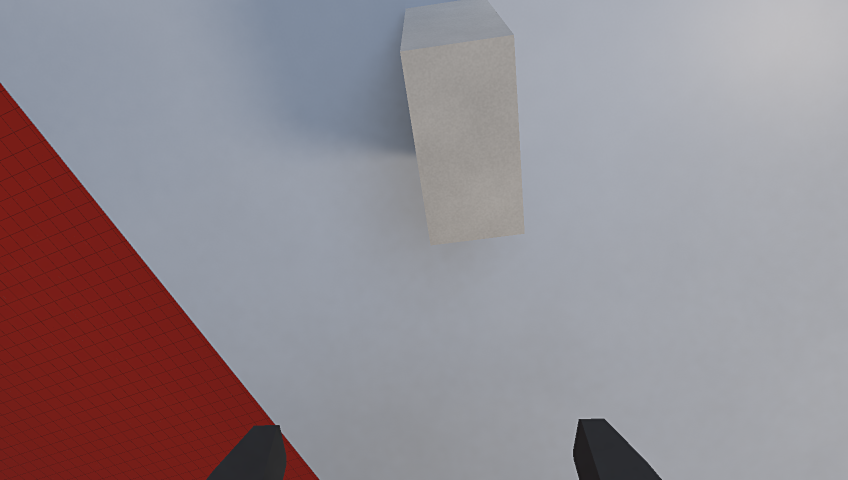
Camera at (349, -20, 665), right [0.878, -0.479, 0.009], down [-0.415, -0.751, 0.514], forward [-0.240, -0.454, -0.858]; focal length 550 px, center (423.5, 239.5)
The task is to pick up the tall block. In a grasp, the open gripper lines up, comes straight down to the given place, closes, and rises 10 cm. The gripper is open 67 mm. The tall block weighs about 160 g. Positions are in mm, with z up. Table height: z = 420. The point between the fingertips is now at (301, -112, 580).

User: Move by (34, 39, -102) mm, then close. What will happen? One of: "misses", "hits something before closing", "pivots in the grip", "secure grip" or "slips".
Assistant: secure grip

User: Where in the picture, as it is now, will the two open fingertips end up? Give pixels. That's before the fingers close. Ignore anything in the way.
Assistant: (360, 94) and (556, 90)

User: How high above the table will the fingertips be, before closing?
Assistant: 58 mm

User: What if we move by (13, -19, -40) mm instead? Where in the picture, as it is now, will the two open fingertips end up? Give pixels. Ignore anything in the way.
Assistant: (384, 354) and (606, 350)

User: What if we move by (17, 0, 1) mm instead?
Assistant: (346, 419) and (651, 413)

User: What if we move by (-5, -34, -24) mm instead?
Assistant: (355, 447) and (582, 442)

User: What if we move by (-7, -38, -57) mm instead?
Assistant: (365, 377) and (555, 373)

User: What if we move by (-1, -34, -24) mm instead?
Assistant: (365, 443) and (592, 439)
